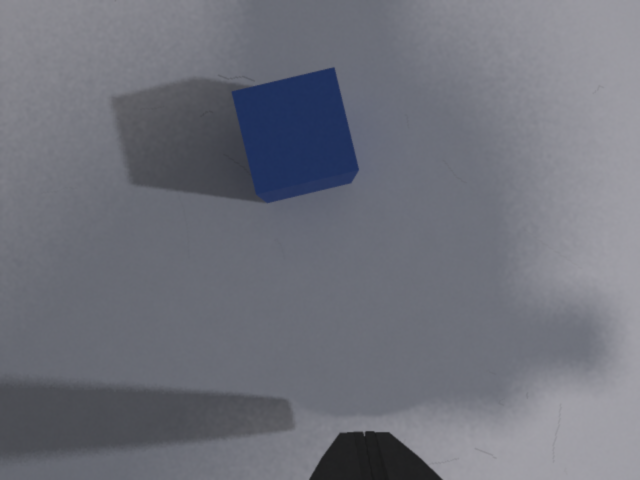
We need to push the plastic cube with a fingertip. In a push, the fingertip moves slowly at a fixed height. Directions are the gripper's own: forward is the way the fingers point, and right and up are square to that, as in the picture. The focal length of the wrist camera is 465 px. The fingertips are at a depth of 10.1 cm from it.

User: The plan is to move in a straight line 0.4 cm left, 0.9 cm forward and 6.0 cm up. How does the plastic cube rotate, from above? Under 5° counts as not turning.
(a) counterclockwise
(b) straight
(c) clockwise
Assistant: a

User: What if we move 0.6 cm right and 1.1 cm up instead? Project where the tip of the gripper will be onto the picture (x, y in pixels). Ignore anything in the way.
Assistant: [393, 396]
